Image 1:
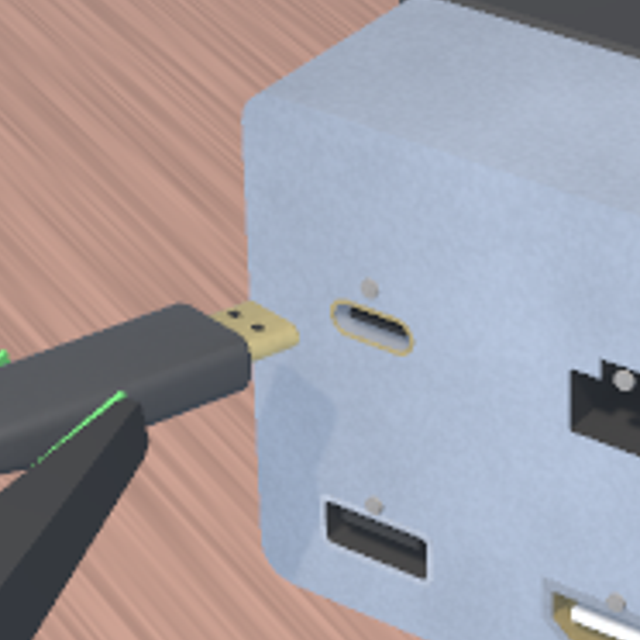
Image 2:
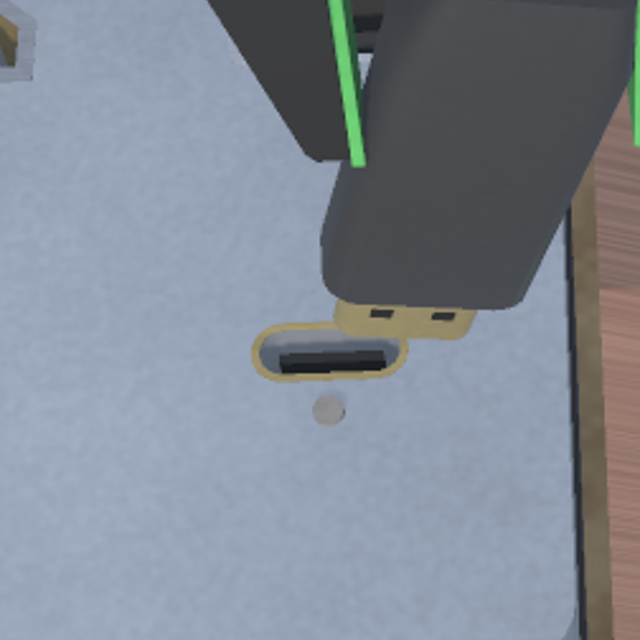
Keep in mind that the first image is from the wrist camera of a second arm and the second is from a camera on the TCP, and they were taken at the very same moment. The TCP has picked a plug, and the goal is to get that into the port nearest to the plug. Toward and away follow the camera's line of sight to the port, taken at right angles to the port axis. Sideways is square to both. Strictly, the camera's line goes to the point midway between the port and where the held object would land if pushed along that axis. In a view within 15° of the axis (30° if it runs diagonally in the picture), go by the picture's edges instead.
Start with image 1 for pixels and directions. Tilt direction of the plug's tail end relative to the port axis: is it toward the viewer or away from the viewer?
away

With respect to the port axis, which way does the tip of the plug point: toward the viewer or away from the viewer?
toward

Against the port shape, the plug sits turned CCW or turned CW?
CCW

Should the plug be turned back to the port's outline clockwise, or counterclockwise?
clockwise

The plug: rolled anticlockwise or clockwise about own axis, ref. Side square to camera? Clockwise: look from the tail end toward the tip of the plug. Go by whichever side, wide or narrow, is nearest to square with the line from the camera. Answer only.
clockwise

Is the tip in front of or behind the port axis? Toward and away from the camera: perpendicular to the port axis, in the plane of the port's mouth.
behind
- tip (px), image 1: (274, 322)
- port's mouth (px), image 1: (371, 327)
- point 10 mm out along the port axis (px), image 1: (310, 373)
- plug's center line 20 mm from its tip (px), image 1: (101, 386)
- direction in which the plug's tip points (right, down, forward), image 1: [0.75, -0.32, 0.57]
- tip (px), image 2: (401, 321)
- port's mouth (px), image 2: (329, 351)
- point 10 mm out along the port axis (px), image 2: (309, 268)
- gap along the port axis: 8 mm
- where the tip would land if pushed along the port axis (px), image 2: (413, 388)
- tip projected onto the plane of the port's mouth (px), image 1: (326, 284)
